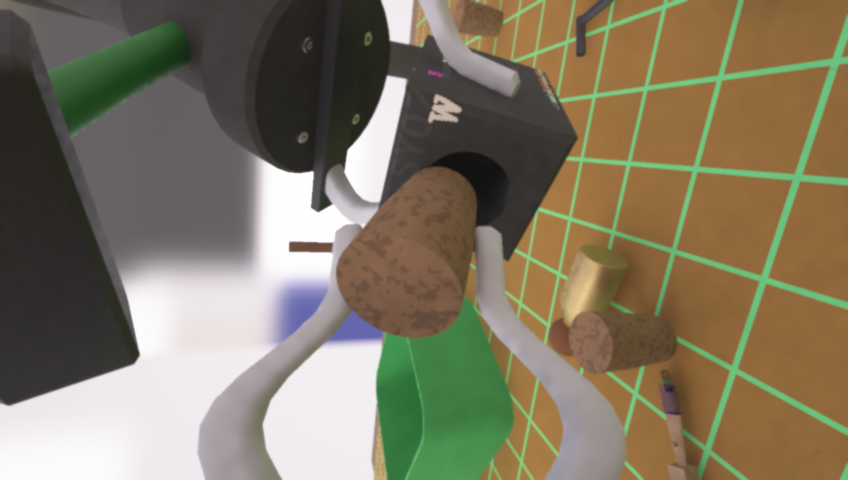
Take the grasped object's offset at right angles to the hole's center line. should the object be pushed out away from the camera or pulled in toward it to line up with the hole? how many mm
pulled in toward the camera, 1.7 mm
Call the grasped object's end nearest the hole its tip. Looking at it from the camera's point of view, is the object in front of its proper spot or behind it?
behind
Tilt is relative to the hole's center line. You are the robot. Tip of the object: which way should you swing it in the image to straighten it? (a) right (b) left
b
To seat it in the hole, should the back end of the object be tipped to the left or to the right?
right
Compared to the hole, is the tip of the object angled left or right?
Right.
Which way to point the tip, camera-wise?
Toward the camera.
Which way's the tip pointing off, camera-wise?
Away from the camera.
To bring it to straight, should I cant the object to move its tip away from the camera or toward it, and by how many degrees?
Tip toward the camera, 5°
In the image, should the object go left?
No
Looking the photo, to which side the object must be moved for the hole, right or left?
Right
